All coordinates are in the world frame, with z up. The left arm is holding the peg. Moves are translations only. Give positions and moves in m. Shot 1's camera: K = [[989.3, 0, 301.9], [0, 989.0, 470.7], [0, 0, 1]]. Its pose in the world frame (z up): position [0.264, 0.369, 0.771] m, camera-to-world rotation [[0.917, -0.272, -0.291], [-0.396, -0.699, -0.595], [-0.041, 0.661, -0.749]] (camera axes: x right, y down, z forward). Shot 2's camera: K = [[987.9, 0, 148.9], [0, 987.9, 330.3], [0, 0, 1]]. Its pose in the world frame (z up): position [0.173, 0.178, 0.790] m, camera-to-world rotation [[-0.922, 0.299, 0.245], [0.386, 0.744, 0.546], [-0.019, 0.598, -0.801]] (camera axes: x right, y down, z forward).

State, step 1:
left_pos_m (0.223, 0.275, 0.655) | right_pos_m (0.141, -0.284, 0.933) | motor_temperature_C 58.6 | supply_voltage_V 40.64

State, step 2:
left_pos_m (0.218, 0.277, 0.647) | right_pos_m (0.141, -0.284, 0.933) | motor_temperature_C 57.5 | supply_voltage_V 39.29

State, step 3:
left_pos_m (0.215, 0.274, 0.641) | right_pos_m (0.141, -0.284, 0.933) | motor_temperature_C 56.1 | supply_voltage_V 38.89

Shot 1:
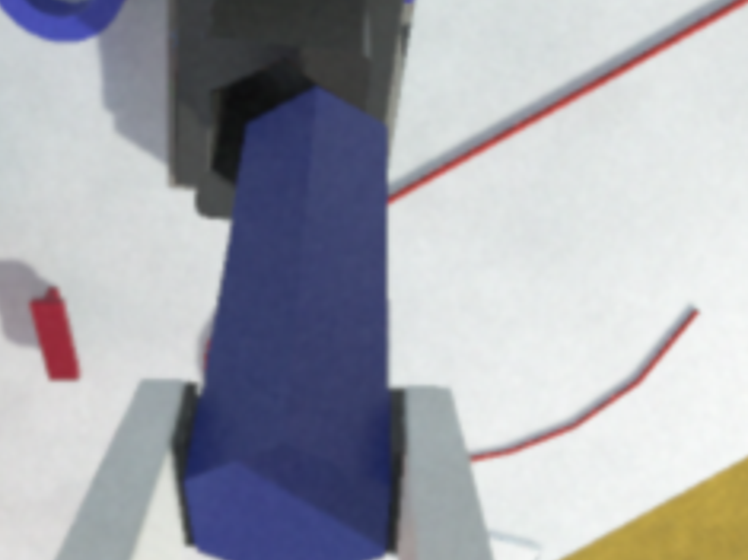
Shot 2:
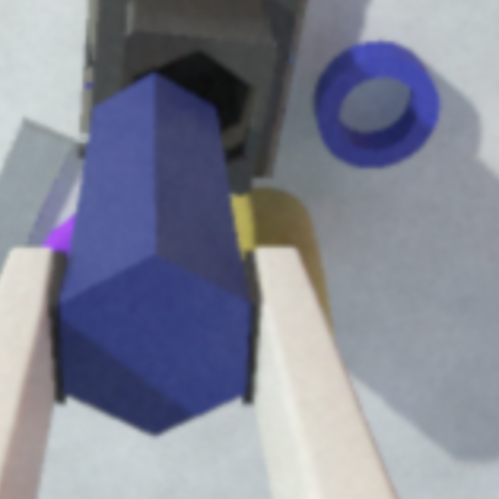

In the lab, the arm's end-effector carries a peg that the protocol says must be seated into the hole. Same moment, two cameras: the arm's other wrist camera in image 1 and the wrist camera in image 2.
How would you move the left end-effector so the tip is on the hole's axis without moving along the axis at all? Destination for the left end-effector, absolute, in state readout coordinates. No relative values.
(0.206, 0.277, 0.641)
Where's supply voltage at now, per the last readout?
38.89 V
